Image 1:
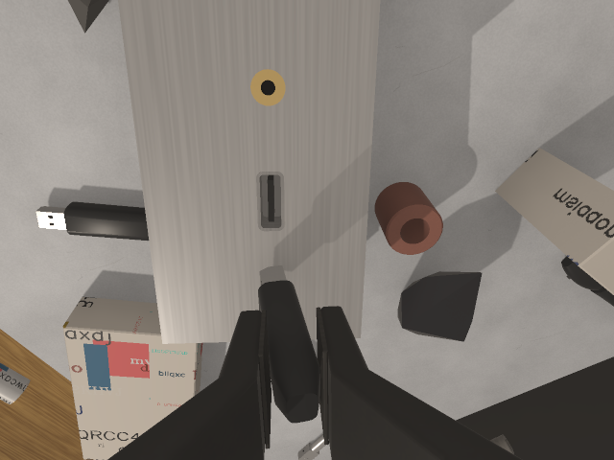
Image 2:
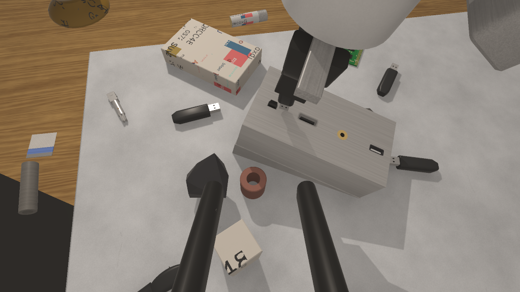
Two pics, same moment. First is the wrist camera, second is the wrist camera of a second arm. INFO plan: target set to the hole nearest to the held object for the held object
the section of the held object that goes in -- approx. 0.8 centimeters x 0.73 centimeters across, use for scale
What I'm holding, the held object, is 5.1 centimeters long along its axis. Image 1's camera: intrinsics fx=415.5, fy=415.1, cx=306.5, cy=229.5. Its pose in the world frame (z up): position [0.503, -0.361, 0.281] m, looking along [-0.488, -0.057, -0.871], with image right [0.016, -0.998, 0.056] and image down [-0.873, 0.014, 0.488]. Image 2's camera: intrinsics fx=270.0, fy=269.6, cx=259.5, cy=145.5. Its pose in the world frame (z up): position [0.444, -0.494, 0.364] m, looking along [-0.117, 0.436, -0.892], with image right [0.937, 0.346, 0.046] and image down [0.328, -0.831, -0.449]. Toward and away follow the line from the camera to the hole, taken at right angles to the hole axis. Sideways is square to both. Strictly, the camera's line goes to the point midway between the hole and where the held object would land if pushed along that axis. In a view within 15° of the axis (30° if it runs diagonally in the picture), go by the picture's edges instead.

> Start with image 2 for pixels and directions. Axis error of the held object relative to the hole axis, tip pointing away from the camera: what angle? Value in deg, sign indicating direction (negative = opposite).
9
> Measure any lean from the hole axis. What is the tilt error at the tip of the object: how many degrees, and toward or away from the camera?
9° away from the camera
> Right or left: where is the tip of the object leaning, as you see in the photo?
right
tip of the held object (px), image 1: (271,276)
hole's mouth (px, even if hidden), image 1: (273,298)
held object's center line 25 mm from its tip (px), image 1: (283,327)
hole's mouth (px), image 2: (273,104)
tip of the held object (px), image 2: (284,106)
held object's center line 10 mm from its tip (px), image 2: (286,100)
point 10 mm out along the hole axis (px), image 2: (275,98)
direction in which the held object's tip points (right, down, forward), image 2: [-0.03, 0.31, 0.95]
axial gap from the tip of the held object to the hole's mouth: 4 mm
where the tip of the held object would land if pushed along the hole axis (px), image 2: (283,108)
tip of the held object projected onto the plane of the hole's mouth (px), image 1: (271,271)
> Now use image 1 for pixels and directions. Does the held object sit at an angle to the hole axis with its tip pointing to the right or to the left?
left
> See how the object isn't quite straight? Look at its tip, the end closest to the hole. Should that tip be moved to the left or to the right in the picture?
Right
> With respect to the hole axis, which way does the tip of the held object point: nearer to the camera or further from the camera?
nearer
